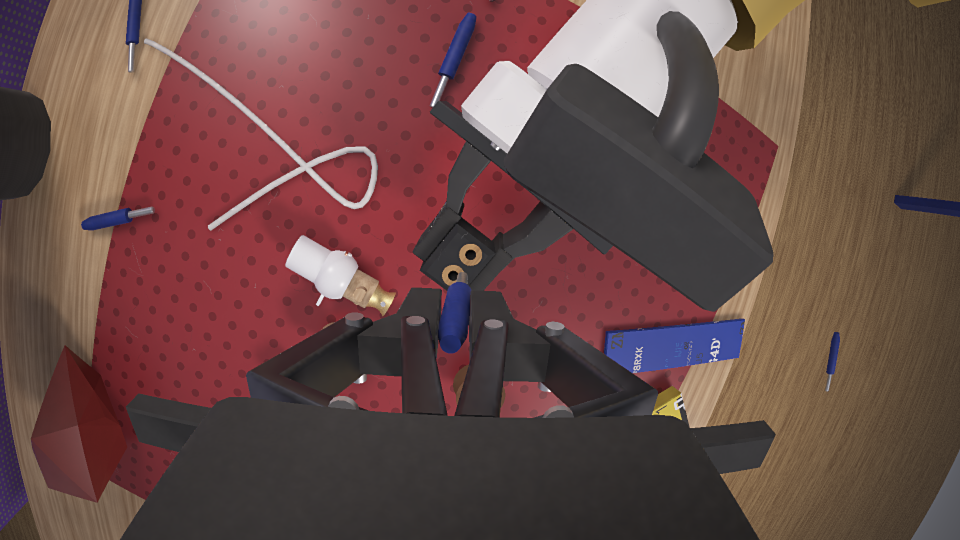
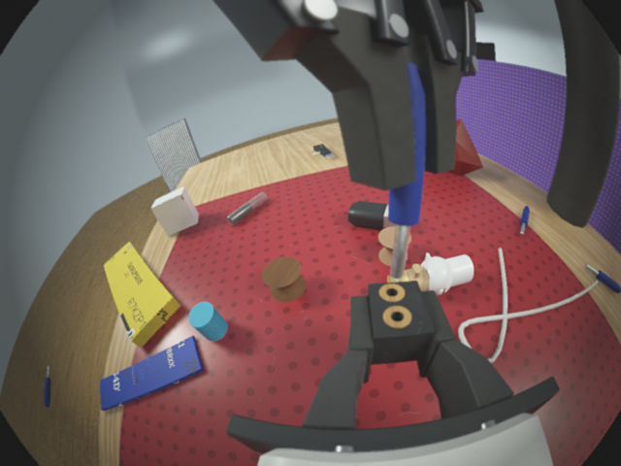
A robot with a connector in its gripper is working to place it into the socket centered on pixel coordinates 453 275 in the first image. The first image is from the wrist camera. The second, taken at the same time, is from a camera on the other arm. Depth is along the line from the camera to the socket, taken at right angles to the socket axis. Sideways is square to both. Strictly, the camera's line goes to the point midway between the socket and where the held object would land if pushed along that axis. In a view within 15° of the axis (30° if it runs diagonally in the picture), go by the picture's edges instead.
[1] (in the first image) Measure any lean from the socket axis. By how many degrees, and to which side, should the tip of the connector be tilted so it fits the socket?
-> 2° to the left
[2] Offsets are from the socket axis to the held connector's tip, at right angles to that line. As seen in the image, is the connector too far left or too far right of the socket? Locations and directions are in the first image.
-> Too far right
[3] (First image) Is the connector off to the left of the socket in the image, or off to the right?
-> It's off to the right.
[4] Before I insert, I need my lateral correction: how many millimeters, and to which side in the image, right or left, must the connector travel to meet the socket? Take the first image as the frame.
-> 3.6 mm, left
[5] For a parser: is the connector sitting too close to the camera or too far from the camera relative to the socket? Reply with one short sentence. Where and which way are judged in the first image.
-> It is too close to the camera.
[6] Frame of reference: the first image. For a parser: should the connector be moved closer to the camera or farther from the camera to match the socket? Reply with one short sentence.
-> It should be moved farther from the camera.
